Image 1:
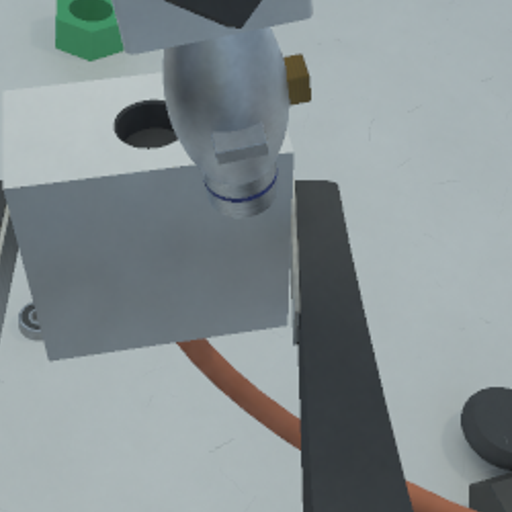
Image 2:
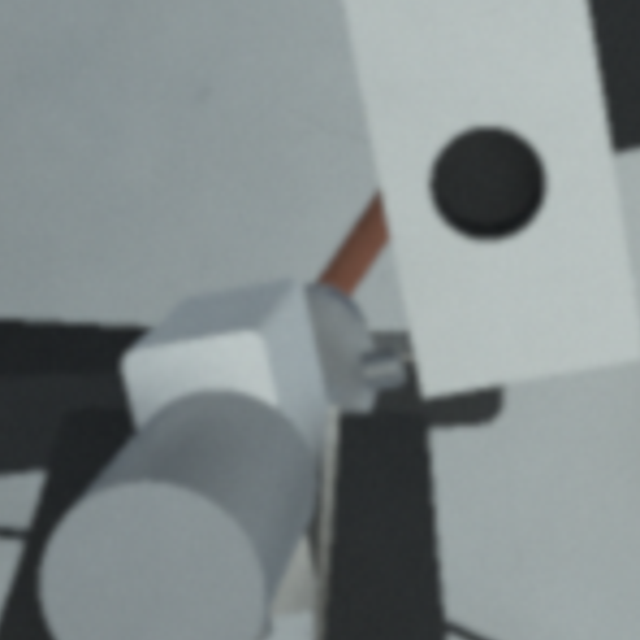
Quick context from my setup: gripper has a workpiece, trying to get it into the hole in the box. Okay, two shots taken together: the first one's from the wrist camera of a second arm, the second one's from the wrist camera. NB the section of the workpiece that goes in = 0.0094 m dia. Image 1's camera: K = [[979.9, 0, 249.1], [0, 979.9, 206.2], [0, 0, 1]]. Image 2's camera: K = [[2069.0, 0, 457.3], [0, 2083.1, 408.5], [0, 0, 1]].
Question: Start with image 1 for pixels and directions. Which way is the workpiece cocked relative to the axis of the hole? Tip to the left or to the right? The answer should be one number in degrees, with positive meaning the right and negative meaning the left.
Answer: 6
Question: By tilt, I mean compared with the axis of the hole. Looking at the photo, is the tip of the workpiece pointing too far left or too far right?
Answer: It's pointing too far right.
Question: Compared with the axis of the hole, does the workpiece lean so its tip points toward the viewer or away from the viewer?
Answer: Away
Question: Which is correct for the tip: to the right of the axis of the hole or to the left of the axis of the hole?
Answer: Right
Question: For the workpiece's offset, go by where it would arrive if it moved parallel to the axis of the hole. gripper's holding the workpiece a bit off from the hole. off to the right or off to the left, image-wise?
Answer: to the right
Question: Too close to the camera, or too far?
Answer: Too close.
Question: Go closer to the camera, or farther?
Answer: Farther.
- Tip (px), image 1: (243, 191)
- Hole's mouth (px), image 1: (150, 123)
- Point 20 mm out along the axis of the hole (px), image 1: (138, 6)
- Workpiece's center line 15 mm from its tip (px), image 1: (229, 109)
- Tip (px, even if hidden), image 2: (317, 333)
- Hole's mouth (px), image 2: (488, 184)
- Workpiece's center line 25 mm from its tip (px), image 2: (275, 398)
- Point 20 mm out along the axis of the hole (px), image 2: (491, 242)
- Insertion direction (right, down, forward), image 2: [0.00, -0.34, 0.94]
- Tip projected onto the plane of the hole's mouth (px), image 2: (318, 327)
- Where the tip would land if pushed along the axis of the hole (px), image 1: (243, 201)
